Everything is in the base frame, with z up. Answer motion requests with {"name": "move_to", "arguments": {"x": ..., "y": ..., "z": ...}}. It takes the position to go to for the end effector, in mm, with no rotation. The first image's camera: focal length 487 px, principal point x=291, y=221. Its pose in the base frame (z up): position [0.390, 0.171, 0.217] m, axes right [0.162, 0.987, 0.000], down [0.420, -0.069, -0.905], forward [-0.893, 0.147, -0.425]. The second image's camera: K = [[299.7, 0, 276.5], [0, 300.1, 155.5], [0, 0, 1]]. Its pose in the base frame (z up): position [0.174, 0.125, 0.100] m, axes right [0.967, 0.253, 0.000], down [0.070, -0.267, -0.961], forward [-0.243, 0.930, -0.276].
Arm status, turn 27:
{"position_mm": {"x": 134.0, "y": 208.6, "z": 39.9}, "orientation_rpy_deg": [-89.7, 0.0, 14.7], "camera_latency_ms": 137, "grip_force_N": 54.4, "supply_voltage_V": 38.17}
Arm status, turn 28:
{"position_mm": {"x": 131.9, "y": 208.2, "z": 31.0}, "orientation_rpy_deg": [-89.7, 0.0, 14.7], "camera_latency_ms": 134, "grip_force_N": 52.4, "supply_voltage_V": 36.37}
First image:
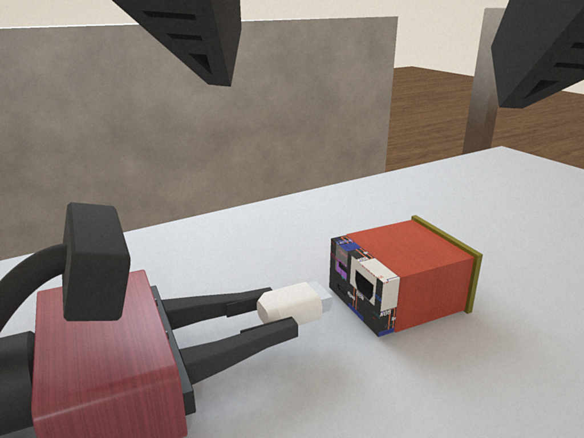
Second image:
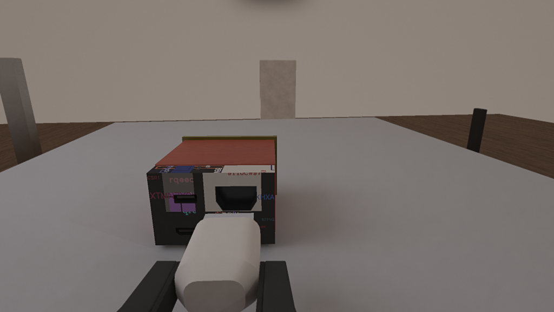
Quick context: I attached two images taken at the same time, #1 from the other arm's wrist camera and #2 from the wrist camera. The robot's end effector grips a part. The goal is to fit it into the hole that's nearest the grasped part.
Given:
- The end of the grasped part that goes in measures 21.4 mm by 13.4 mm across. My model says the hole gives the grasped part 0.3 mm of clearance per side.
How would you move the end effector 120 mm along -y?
{"name": "move_to", "arguments": {"x": 131.9, "y": 88.2, "z": 31.0}}
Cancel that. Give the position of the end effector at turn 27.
{"x": 134.0, "y": 208.6, "z": 39.9}
